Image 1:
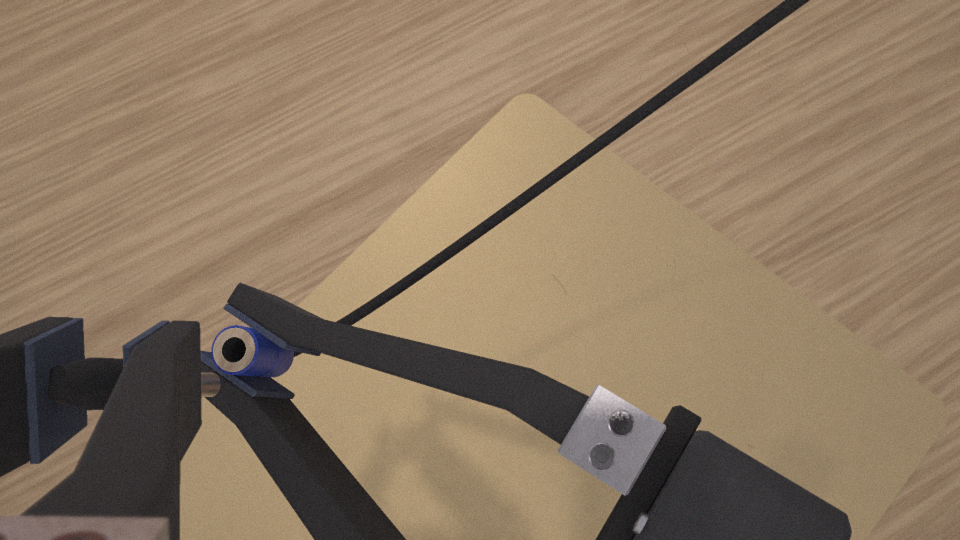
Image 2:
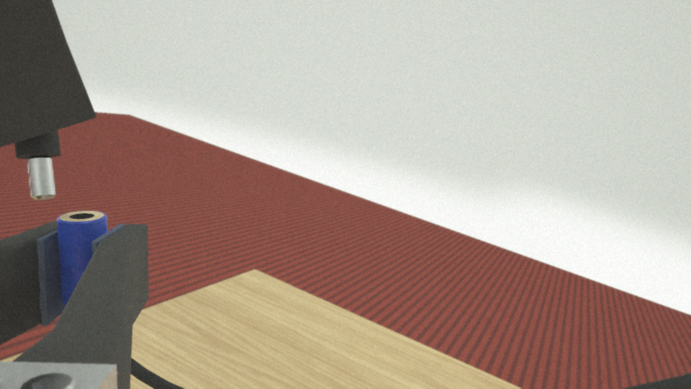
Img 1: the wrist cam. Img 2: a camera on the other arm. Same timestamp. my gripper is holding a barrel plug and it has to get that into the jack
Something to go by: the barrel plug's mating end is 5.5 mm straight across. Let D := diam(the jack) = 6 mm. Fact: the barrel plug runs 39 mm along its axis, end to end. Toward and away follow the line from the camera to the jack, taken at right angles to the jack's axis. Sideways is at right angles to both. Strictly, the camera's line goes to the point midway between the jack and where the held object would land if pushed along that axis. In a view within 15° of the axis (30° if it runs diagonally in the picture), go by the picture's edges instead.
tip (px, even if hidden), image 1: (213, 384)
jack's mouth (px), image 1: (233, 349)
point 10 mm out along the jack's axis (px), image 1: (213, 346)
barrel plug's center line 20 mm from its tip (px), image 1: (141, 384)
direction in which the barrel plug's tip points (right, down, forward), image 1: [0.42, 0.14, 0.90]
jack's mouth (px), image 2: (82, 216)
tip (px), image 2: (43, 199)
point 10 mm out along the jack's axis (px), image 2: (79, 178)
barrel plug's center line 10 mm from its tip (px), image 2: (39, 160)
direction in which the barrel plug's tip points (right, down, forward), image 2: [0.12, 0.99, -0.02]
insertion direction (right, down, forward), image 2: [-0.05, 0.97, 0.22]
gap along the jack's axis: 4.9 mm
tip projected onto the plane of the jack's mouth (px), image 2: (45, 217)
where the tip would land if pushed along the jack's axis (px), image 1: (223, 385)
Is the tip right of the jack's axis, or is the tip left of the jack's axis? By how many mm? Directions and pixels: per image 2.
8.5 mm left
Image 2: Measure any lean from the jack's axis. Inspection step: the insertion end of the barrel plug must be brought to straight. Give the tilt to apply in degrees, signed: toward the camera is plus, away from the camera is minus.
-17°
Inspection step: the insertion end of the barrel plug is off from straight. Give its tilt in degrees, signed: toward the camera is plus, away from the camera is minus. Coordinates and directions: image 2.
17°
